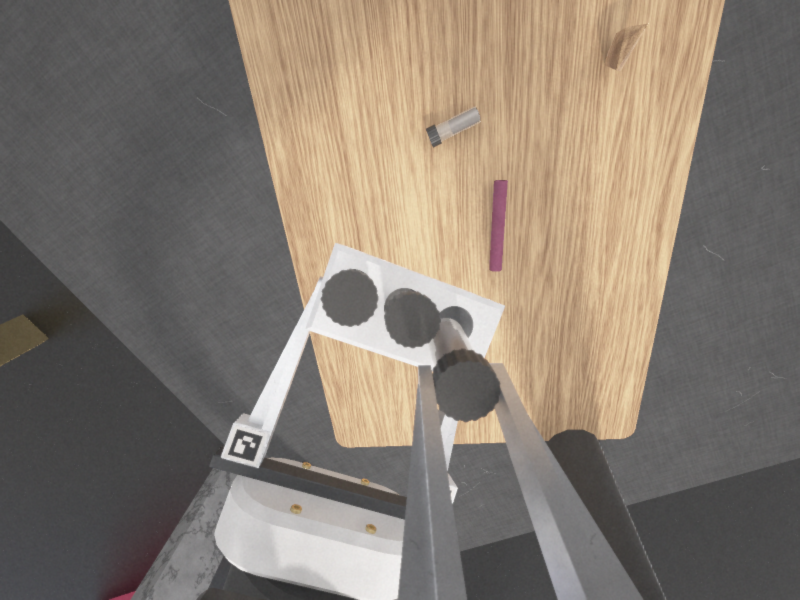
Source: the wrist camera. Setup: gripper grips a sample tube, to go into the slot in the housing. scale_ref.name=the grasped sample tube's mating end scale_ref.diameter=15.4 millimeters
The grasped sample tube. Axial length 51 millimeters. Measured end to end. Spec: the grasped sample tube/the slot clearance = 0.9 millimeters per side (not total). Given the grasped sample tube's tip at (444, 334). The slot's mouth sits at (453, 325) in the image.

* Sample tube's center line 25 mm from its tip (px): (453, 357)
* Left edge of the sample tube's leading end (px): (428, 334)
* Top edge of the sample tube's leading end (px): (445, 319)
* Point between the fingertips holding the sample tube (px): (458, 370)
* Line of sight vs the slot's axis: 18.2 deg
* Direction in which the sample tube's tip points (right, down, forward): [-0.01, -0.23, 0.97]
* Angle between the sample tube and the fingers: 13.4 deg
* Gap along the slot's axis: 2.2 mm
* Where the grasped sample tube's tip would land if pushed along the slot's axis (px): (443, 333)
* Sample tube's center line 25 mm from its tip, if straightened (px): (460, 350)
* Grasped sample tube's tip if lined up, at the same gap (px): (455, 326)
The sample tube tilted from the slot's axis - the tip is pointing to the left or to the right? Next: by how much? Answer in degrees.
4.9 deg right
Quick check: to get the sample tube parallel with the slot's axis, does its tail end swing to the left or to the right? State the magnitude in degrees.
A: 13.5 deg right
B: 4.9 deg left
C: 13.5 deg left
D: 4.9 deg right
D
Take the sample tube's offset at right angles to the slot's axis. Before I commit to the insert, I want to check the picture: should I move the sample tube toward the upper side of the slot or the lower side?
Move it toward the upper side in the picture.
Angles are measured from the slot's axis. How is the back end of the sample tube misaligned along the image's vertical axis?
Tilted down
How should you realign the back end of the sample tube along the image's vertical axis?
Tilt it up
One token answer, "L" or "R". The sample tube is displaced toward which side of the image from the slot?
L
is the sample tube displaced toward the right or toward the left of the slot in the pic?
toward the left
